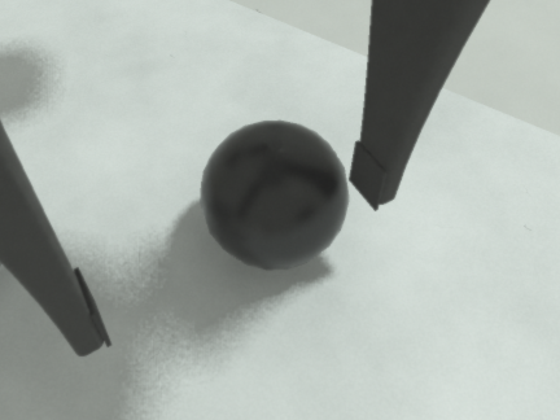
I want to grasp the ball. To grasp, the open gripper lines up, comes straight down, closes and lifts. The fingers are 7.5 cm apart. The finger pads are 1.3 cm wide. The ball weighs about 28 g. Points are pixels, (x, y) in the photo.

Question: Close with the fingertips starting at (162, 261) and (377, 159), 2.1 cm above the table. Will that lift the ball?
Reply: Yes.
